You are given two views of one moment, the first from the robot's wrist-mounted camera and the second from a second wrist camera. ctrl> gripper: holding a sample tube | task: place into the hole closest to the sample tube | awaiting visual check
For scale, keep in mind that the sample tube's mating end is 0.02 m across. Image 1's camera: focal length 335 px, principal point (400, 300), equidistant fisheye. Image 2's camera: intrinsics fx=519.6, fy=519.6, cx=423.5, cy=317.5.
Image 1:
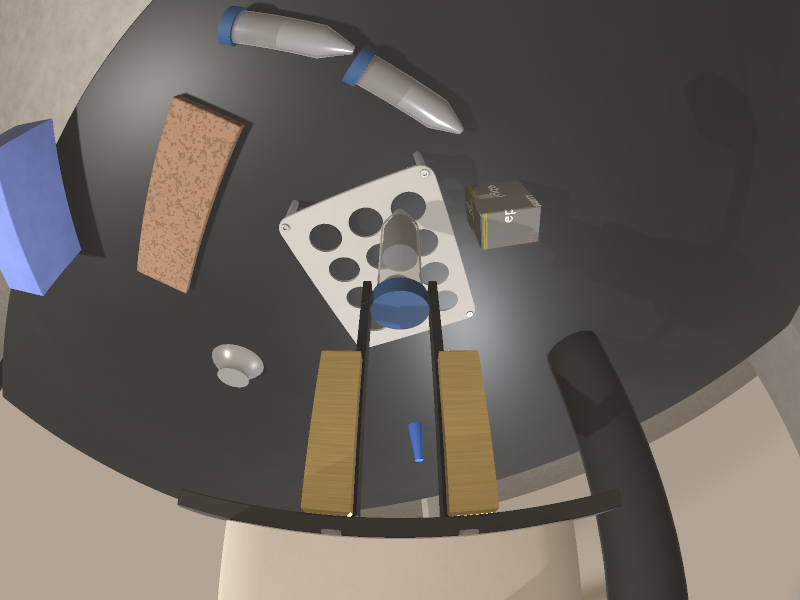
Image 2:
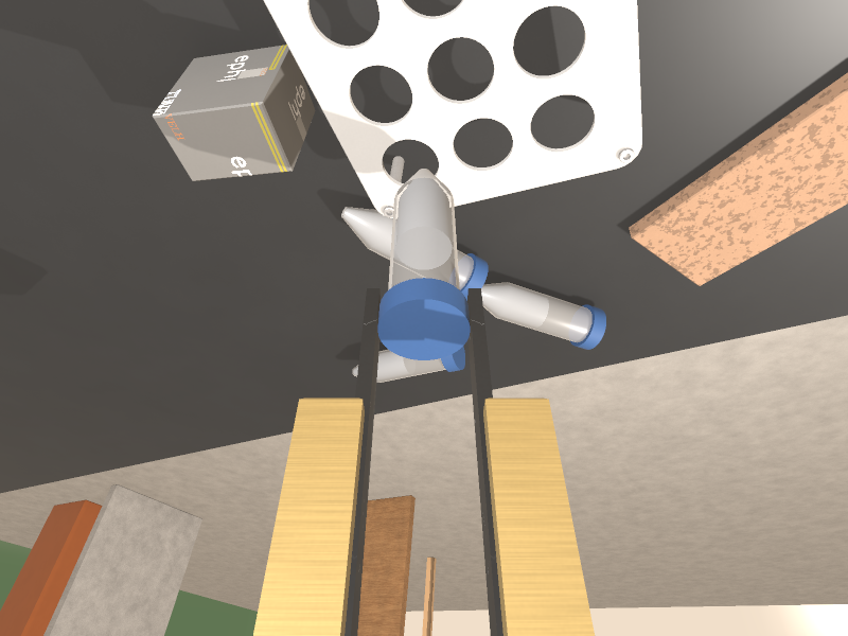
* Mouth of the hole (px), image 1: (408, 207)
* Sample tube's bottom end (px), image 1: (400, 212)
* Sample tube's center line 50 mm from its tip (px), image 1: (400, 270)
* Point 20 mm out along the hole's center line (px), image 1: (411, 224)
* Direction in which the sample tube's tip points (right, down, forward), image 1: [0.00, -0.73, 0.68]
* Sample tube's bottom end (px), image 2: (423, 174)
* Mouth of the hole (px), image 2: (410, 164)
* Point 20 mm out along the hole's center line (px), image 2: (405, 200)
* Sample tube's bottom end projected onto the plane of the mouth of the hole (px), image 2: (425, 165)
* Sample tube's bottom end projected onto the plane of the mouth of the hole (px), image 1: (399, 208)
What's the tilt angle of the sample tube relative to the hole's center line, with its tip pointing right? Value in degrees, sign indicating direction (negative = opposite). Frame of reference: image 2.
-3.6
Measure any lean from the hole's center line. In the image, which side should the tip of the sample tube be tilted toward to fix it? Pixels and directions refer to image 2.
Right
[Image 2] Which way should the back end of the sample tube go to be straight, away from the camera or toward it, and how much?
Away from the camera, 5.0 degrees.
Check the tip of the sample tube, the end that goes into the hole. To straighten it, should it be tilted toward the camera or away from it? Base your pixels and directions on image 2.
Toward the camera
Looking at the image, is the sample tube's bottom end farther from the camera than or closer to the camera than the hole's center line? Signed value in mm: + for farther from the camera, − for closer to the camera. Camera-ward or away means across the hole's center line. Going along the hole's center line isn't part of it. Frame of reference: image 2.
-0.7
